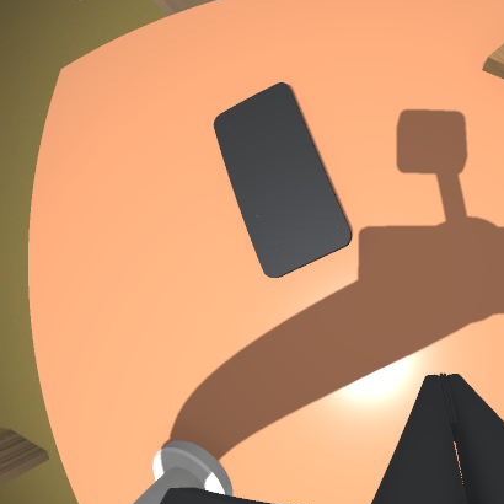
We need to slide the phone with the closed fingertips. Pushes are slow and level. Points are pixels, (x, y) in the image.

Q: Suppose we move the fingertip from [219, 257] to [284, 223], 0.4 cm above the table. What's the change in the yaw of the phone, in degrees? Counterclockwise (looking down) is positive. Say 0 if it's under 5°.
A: 20
